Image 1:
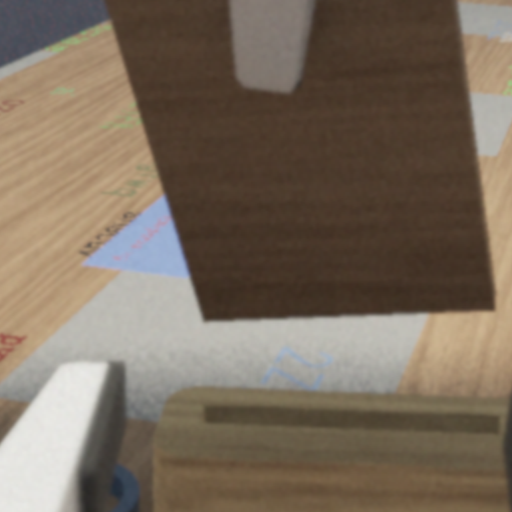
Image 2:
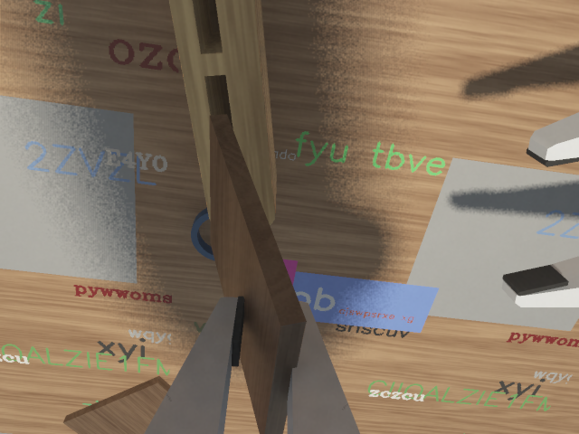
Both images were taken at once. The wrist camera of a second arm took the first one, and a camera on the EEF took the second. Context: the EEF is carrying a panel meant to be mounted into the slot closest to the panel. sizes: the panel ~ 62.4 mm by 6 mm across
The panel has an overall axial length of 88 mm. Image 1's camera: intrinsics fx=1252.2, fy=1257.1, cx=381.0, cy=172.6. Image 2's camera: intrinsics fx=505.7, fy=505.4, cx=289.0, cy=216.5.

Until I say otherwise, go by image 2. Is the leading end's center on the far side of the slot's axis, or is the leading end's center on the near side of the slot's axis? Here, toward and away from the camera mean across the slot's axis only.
Far side

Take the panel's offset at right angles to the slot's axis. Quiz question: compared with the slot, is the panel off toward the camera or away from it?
Away from it

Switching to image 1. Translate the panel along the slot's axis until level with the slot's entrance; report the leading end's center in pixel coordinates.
[343, 416]

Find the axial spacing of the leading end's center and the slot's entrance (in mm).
25.5 mm

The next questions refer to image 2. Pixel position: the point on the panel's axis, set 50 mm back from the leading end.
[248, 284]

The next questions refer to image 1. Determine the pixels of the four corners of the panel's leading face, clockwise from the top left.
[209, 304], [496, 292], [495, 312], [203, 323]

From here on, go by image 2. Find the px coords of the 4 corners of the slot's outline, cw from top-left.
[204, 76], [225, 75], [244, 214], [226, 215]

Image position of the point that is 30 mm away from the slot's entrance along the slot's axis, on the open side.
[218, 187]

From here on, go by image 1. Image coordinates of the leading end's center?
[348, 308]

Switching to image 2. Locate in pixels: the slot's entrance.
[226, 151]

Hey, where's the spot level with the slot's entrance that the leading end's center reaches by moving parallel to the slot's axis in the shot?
[224, 155]

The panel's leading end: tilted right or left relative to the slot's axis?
Left

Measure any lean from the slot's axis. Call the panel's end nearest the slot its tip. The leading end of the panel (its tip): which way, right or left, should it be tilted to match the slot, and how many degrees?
Right, 19°

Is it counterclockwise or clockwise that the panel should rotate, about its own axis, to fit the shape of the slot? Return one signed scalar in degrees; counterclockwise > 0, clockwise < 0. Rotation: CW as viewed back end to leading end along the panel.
8

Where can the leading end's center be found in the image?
[217, 185]

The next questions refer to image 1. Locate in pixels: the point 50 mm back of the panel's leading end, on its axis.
[303, 106]

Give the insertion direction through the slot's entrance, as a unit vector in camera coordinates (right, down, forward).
[-0.05, 0.95, 0.31]

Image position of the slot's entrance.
[351, 418]

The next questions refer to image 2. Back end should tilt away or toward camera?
toward

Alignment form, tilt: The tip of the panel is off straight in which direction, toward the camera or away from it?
The tip is off straight by 6° toward the camera.

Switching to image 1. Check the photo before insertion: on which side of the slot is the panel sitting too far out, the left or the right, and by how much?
The left, 1.8 mm

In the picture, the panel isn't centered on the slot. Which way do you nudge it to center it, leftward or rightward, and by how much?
Rightward, 1.8 mm
